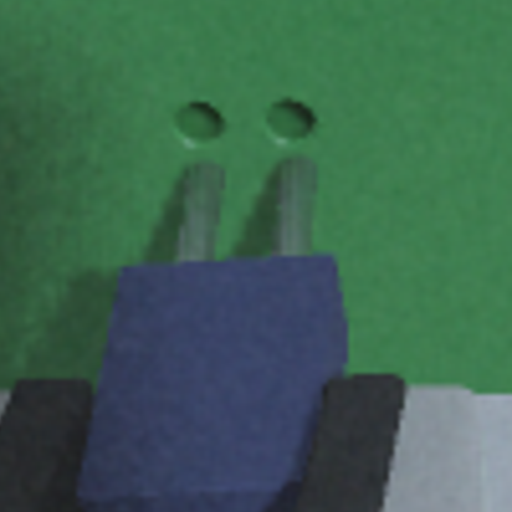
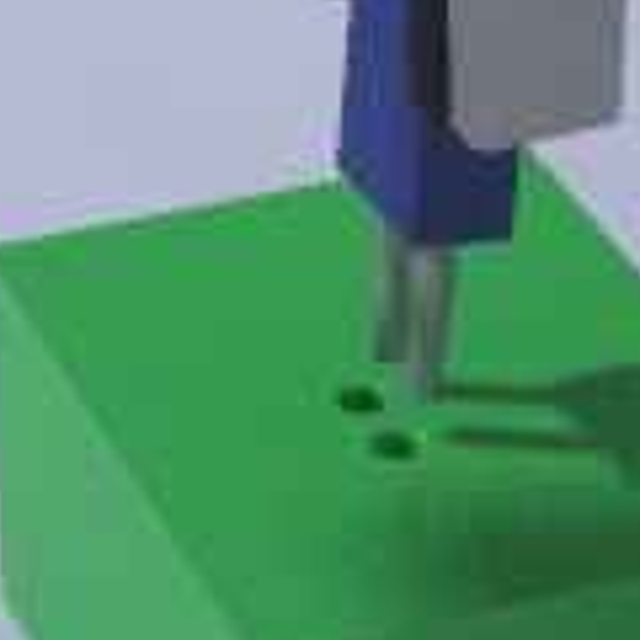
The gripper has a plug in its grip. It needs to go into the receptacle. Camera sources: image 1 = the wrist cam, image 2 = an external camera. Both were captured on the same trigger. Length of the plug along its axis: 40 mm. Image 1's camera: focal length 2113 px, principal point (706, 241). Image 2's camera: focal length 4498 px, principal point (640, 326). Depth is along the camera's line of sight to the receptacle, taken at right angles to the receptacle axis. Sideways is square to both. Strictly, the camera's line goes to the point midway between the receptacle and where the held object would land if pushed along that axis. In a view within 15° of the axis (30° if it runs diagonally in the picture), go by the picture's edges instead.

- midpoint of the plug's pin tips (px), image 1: (254, 171)
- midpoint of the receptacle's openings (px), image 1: (244, 124)
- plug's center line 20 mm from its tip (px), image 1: (232, 334)
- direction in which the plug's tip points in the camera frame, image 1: [-0.07, -0.67, 0.74]
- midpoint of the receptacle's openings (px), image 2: (380, 420)
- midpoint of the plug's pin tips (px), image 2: (406, 375)
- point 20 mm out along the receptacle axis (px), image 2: (378, 216)
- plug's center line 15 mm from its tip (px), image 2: (421, 214)
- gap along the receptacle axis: 3 mm
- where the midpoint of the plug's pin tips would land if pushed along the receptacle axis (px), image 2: (406, 408)
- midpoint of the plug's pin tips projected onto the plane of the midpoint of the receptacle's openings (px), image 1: (260, 150)
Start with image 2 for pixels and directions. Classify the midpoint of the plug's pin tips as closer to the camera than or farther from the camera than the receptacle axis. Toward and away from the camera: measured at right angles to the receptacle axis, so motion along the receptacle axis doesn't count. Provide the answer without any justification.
farther
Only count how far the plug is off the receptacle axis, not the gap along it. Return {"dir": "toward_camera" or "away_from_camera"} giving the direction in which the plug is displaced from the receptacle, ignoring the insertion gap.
{"dir": "away_from_camera"}
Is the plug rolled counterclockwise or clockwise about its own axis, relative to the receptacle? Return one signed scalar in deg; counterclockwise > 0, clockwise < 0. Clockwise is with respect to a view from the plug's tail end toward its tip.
0
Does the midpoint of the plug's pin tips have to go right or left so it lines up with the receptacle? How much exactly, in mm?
2 mm left
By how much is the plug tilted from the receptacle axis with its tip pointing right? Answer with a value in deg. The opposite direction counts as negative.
-5
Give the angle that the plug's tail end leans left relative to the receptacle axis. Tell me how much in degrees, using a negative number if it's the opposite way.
-5
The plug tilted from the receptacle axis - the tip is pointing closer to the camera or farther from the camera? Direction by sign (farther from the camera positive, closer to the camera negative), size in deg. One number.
-6
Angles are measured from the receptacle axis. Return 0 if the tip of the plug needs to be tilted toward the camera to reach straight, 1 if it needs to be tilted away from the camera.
1
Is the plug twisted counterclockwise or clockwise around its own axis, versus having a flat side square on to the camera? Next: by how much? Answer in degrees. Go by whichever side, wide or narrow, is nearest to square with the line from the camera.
24 degrees counterclockwise
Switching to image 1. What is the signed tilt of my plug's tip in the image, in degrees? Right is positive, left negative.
-6°
